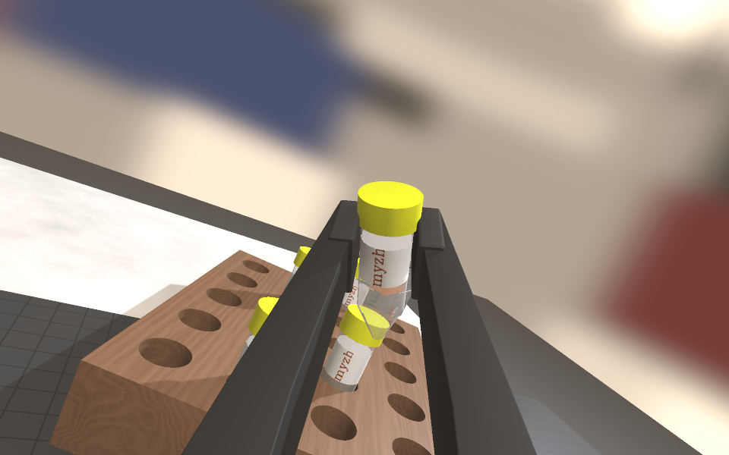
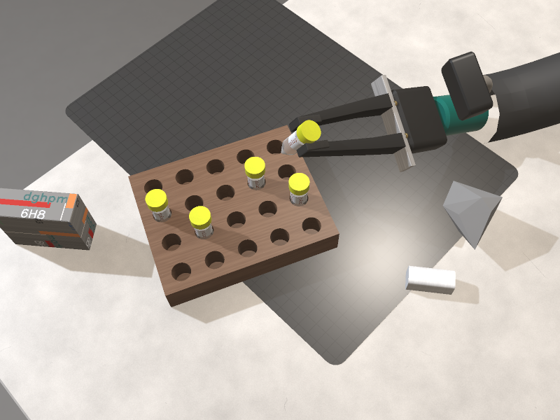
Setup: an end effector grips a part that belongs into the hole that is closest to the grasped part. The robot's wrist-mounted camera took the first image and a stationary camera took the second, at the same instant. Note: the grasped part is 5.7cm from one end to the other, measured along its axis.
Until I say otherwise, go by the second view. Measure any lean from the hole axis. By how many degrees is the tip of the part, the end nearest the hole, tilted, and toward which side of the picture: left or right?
27° to the left
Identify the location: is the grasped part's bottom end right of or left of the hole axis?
Left
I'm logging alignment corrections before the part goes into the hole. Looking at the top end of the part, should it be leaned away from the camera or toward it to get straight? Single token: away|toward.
away
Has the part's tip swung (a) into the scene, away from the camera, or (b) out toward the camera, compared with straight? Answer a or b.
a
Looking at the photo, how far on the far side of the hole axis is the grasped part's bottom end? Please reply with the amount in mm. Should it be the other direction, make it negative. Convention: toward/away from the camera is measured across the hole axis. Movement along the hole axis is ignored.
0.3
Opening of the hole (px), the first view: (333, 422)
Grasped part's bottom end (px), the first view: (377, 336)
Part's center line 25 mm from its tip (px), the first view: (382, 280)
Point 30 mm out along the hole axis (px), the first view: (367, 351)
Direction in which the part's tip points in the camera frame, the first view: [-0.06, 0.87, 0.48]
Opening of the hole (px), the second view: (286, 172)
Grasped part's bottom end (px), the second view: (283, 152)
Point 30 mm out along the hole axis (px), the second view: (286, 155)
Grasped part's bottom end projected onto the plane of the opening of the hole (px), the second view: (283, 171)
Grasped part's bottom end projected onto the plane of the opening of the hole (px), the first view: (337, 418)
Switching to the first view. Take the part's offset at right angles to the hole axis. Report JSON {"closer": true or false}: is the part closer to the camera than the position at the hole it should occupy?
{"closer": false}
